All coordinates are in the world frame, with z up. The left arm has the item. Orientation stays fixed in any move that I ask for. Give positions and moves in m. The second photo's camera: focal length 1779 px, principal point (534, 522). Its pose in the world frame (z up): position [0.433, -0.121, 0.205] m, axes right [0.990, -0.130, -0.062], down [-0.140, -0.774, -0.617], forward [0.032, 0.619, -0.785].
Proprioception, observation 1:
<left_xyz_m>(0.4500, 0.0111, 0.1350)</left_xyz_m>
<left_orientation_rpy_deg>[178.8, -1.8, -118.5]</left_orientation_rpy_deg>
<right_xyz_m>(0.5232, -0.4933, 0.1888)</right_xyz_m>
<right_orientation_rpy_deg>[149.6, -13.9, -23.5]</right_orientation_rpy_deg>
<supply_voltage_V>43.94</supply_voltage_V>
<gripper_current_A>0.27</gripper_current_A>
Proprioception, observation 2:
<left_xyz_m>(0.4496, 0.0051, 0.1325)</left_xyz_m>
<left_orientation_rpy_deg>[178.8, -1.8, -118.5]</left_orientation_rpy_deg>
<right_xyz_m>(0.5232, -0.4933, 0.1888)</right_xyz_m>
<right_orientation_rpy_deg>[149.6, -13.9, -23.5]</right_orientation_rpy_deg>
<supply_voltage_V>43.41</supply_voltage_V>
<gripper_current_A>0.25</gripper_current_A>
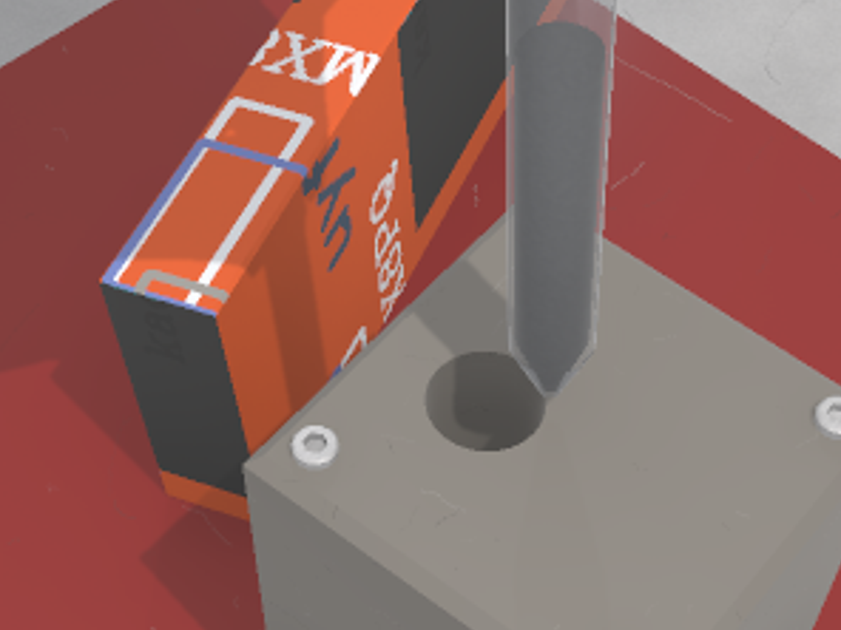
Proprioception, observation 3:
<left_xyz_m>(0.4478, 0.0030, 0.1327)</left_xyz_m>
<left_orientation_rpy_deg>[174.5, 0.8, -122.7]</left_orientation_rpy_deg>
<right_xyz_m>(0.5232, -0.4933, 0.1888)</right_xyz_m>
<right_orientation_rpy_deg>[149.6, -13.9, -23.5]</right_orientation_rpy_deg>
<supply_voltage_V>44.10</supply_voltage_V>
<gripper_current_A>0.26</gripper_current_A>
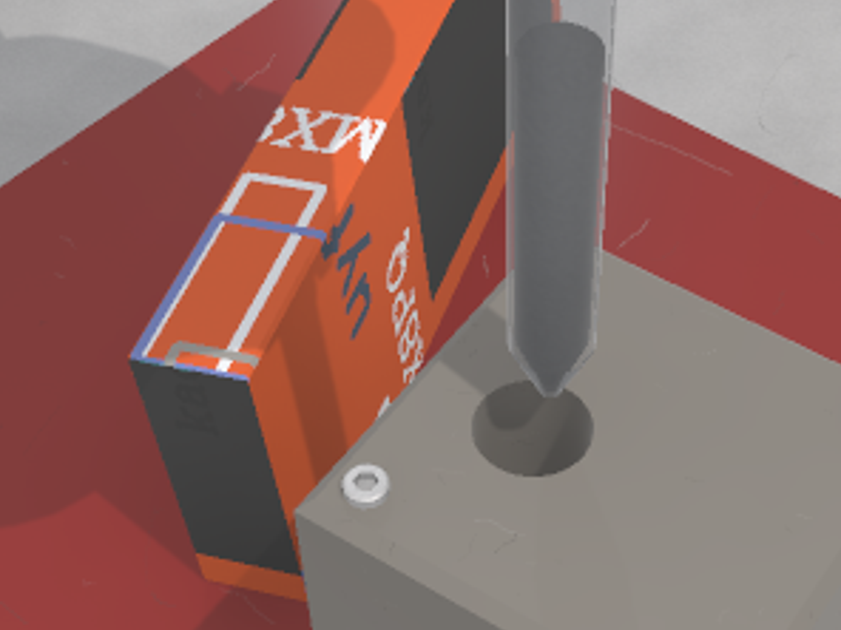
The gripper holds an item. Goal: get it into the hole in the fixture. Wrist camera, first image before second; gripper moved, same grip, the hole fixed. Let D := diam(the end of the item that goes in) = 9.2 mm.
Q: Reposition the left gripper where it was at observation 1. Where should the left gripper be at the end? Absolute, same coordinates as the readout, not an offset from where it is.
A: (0.4500, 0.0111, 0.1350)
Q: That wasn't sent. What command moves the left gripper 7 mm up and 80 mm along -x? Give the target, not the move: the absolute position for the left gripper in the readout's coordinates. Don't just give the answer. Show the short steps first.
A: Now at (0.4478, 0.0030, 0.1327)
Move by (-0.0800, 0.0000, 0.0070)
x: 0.4478 - 0.0800 = 0.3678
y: 0.0030 + 0.0000 = 0.0030
z: 0.1327 + 0.0070 = 0.1397
So: (0.3678, 0.0030, 0.1397)
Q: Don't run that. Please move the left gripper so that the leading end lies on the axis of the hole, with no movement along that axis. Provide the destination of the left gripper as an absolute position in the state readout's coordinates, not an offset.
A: (0.4454, -0.0005, 0.1326)
